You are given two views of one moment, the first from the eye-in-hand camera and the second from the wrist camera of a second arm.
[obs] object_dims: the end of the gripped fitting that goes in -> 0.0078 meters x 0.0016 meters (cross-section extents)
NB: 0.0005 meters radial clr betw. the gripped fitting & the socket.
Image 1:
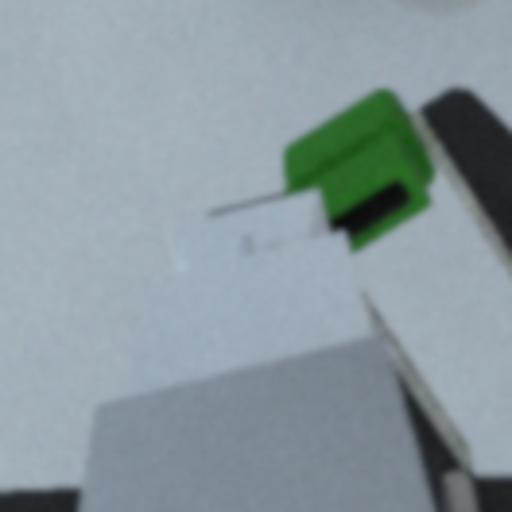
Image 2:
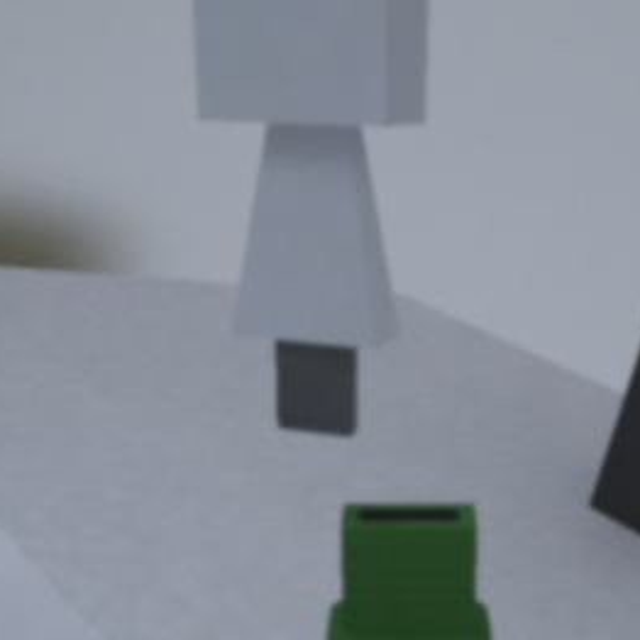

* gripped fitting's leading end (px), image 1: (247, 209)
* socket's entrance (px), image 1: (367, 213)
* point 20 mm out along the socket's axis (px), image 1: (384, 282)
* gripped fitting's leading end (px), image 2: (316, 431)
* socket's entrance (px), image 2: (409, 514)
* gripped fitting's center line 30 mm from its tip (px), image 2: (314, 97)
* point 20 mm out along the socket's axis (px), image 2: (409, 291)
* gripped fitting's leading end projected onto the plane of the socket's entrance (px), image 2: (318, 483)
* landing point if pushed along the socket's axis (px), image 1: (247, 192)
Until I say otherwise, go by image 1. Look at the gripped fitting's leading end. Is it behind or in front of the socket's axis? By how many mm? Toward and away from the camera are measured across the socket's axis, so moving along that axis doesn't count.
in front, 3.6 mm
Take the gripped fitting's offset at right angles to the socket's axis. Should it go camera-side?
No.
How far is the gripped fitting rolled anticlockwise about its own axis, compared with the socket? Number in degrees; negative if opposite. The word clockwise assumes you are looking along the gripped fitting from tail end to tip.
-19.0
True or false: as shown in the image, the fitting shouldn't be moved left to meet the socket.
True
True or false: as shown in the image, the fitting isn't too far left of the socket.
False
